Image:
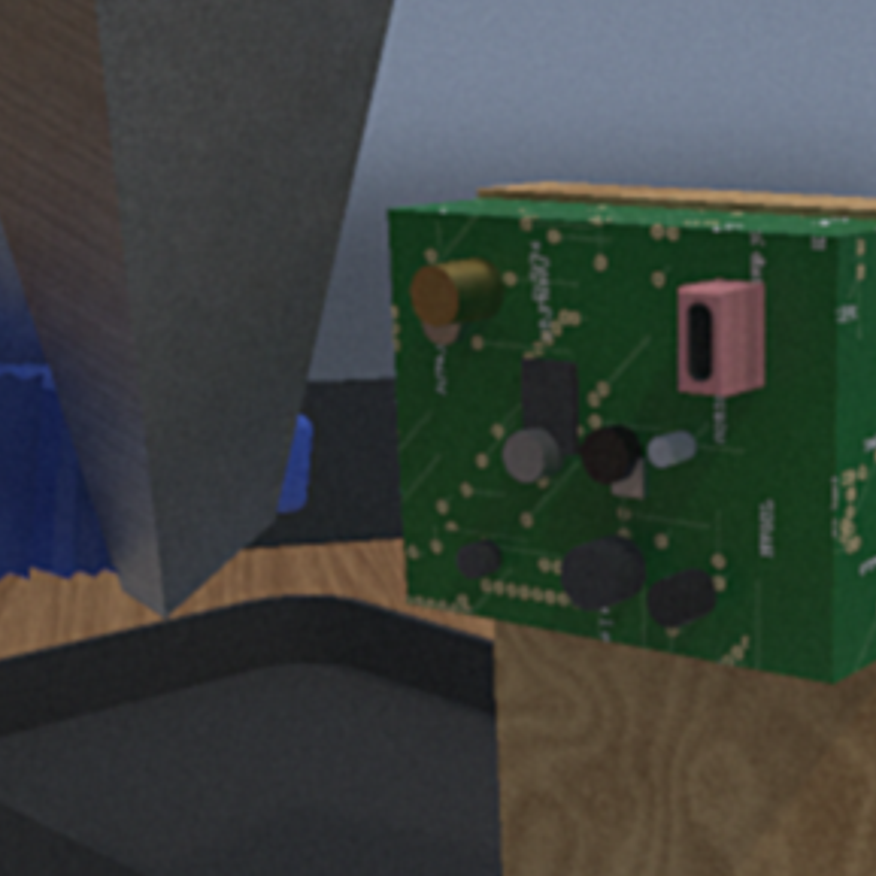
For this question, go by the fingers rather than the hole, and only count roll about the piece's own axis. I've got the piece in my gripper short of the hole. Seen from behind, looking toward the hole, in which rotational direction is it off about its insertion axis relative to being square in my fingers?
Counter-clockwise

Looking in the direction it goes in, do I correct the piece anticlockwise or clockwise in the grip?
clockwise

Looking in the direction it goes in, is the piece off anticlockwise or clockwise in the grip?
anticlockwise

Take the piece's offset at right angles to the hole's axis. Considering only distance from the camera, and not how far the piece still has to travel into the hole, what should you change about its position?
Move it farther from the camera

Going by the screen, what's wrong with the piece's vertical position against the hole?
It's low

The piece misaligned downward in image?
Yes

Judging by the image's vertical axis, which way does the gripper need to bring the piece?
Up

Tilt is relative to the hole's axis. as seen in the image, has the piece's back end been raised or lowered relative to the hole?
it's been raised.

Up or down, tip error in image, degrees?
Down 9°
